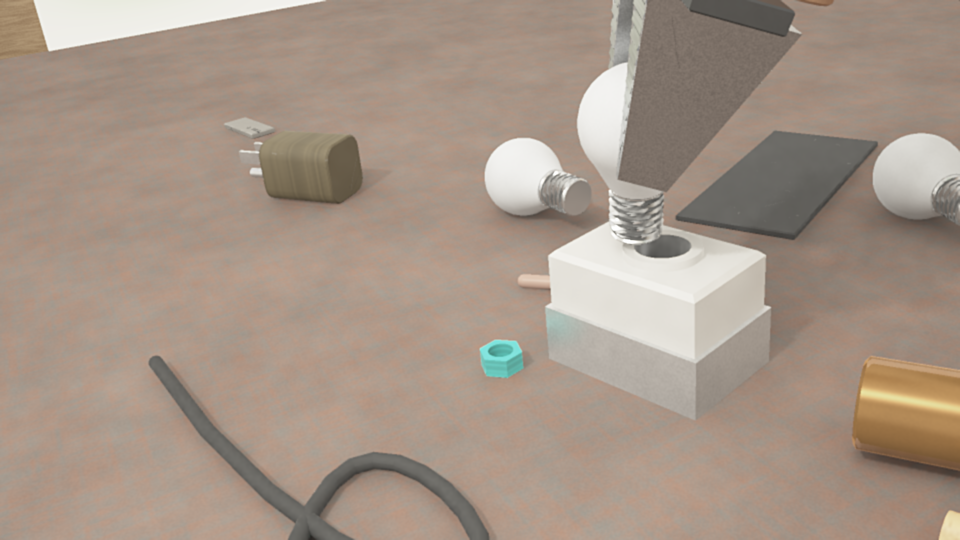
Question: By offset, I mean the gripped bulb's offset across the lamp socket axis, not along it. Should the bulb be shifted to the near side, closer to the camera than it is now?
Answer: Yes
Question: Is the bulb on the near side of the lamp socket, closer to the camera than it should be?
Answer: No
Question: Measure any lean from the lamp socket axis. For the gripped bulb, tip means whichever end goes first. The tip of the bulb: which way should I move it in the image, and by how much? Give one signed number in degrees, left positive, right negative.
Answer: -2.4°
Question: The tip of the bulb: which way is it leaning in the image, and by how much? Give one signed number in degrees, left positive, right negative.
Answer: 2.4°
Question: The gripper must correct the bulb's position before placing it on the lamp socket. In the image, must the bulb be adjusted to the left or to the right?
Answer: To the right
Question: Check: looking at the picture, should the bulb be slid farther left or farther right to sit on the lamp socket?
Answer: Farther right
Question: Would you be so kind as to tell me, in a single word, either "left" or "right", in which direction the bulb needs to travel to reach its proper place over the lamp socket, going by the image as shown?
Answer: right
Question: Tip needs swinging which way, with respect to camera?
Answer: Toward the camera.
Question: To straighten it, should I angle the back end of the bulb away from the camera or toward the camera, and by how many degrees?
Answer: Away from the camera, 9.5 degrees
